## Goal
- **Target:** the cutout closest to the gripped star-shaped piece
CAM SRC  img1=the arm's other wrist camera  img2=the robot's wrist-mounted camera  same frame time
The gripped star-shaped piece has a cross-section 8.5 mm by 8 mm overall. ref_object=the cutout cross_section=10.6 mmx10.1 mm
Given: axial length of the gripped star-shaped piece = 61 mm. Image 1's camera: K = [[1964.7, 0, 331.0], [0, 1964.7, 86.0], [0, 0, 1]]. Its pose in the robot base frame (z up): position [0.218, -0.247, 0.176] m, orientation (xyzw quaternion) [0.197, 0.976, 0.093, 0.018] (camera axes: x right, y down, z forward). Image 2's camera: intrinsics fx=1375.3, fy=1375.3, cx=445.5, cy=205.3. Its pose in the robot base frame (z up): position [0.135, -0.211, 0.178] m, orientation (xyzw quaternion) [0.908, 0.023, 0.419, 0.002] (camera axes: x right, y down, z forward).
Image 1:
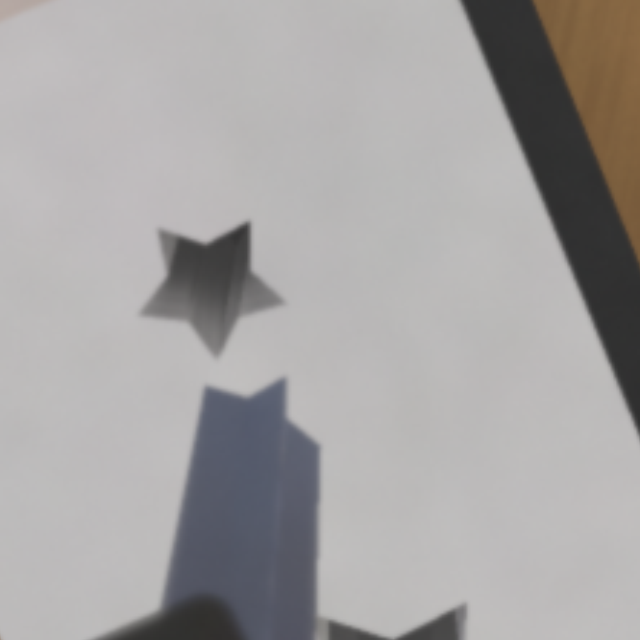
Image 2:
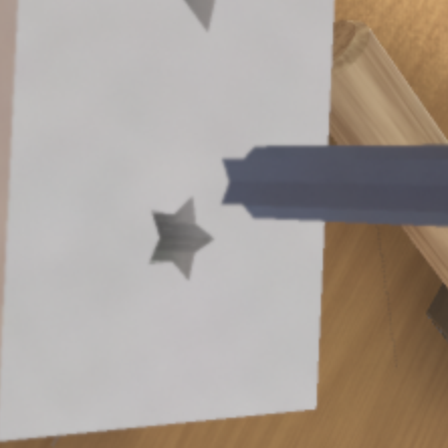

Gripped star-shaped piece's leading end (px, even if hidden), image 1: (253, 430)
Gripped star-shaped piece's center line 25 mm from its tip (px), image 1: (232, 605)
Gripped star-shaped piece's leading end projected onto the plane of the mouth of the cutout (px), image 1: (259, 369)
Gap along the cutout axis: 12.0 mm
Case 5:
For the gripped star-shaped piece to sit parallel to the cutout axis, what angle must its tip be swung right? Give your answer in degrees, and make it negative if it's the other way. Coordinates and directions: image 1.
0
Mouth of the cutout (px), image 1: (209, 285)
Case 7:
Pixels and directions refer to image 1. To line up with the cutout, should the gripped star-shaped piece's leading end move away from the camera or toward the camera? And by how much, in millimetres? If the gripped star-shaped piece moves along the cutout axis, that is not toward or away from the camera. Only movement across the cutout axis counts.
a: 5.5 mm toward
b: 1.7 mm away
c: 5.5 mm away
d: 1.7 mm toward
a
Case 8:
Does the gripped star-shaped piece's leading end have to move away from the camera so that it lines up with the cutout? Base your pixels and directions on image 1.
No
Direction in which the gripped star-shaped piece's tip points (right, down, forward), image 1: [0.00, -0.19, 0.98]
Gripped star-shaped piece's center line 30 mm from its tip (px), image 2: (439, 185)
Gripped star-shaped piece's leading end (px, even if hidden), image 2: (242, 181)
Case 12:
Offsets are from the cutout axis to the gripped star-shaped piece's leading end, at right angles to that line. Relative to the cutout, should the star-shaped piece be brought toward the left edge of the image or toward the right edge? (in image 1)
It should be brought toward the left edge.
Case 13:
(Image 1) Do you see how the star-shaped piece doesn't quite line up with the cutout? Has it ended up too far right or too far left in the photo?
It's ended up too far right.
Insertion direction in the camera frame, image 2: [-0.76, -0.02, 0.65]
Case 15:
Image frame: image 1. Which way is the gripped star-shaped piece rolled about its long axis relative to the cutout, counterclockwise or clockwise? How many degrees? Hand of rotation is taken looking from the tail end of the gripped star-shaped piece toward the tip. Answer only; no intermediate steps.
Counterclockwise, 2°
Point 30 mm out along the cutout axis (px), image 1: (177, 443)
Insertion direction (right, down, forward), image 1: [0.00, -0.19, 0.98]
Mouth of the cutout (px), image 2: (179, 238)
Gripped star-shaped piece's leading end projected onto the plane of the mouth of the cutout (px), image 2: (177, 180)
